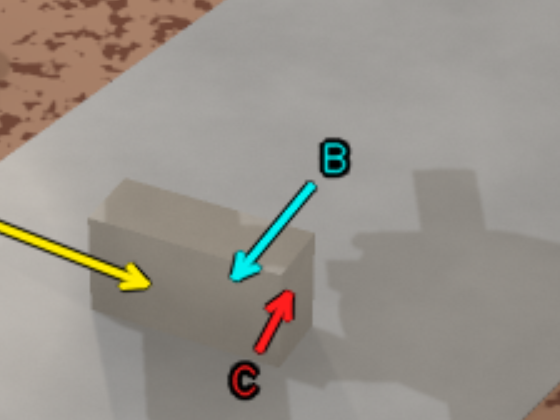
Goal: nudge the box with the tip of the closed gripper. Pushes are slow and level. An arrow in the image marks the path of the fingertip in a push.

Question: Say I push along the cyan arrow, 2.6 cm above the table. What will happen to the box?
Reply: It slides, and turns clockwise by about 45° (seen from above).
